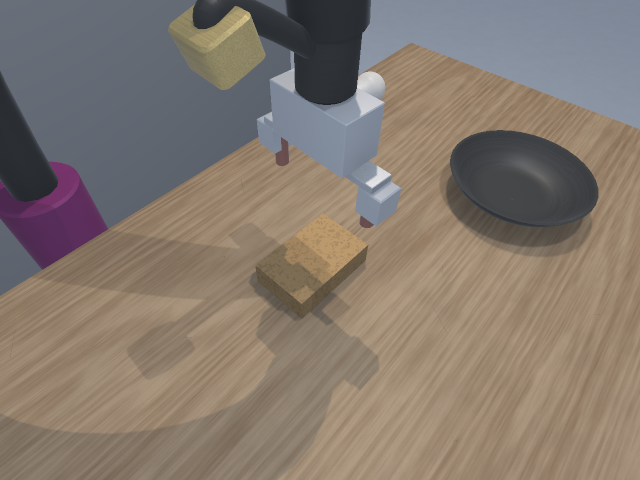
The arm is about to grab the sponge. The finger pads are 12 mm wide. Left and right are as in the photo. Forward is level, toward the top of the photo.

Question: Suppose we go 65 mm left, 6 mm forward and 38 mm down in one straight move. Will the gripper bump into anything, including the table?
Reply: No.
